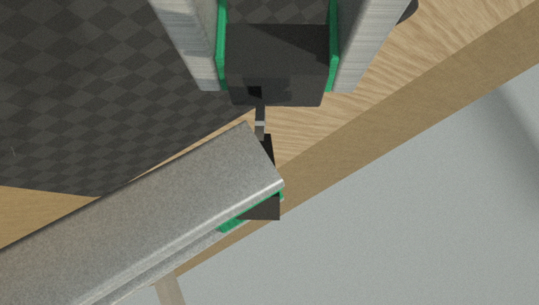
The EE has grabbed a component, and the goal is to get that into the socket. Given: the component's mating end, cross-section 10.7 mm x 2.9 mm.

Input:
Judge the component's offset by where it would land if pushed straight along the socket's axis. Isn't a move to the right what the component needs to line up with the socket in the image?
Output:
No
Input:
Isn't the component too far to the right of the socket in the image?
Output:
Yes
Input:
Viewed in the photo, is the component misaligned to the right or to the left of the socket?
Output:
Right
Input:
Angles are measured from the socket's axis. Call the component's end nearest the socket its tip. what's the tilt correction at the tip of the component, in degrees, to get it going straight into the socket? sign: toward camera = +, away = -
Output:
+17°
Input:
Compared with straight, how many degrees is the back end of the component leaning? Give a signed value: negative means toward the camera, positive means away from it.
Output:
-17°
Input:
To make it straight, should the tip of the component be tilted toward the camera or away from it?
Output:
The tip should be tilted 17° toward the camera.
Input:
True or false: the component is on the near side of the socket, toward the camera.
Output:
False
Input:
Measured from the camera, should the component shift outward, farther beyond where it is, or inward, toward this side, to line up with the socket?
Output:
Inward
